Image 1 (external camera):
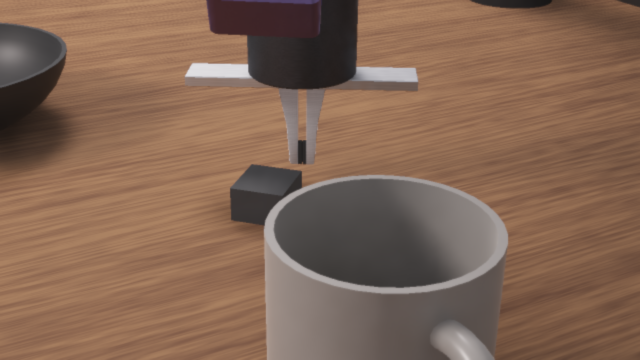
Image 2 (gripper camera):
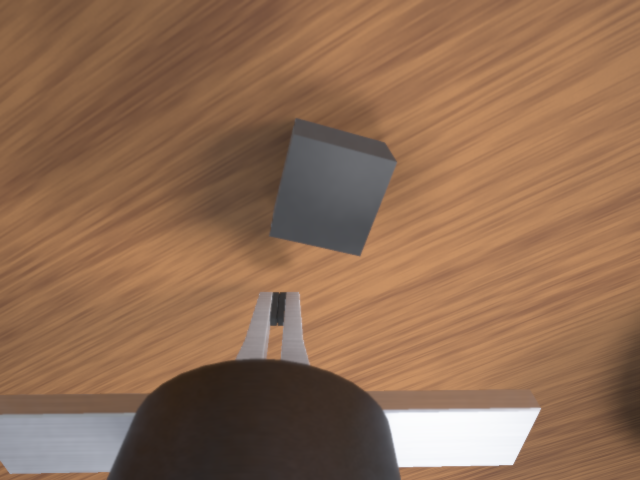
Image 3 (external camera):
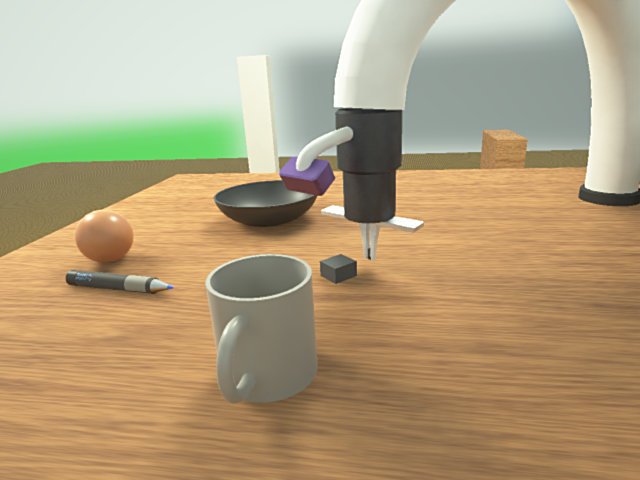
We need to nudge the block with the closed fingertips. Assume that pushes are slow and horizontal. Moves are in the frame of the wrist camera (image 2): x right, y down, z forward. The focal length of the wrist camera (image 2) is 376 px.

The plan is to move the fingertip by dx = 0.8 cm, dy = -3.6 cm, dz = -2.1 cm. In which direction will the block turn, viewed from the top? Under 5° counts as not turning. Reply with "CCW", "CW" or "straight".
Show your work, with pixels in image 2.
The push goes from (279, 295) to (299, 190).
In image 2, it goes mostly up.
The center of mass is at (328, 188).
The push's line passes left of the center of mass.
Pushing up, left of the center of mass, turns it clockwise.
Answer: CW
